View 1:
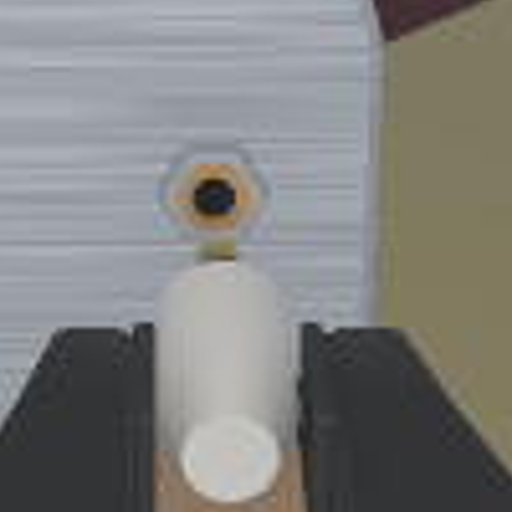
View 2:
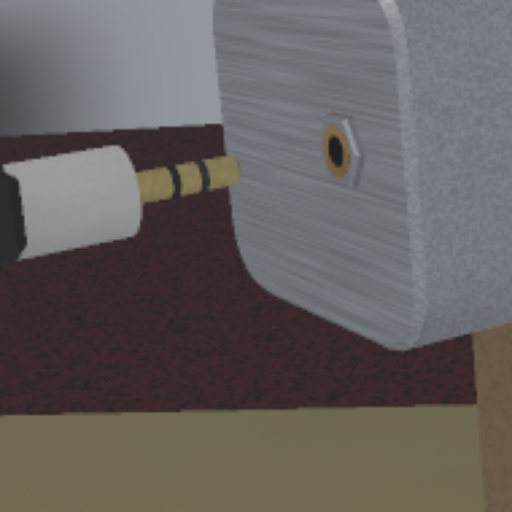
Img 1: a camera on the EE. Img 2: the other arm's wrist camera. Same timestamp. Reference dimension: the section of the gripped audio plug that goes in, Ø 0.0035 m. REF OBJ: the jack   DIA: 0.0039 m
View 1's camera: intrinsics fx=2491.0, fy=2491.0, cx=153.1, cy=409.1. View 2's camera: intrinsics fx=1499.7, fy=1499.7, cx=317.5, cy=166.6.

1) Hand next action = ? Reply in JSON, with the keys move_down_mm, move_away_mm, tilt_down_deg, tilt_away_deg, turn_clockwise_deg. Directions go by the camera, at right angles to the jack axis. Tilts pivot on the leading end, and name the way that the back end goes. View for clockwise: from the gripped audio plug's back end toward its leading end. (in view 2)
{"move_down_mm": 0.1, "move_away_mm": 0.1, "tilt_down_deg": 0, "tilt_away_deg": 0, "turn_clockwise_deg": 0}
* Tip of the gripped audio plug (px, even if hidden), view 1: (217, 254)
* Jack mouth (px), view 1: (213, 198)
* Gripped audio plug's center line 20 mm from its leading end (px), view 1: (223, 354)
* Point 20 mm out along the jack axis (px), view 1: (218, 287)
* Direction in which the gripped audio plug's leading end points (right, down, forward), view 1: [0.00, -0.43, 0.90]
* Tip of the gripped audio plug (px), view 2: (236, 169)
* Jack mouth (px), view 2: (336, 151)
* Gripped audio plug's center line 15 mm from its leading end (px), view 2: (114, 192)
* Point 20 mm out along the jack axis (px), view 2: (182, 180)
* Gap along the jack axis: 13.3 mm
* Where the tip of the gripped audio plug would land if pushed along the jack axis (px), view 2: (336, 150)
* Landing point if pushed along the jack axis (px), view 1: (214, 197)
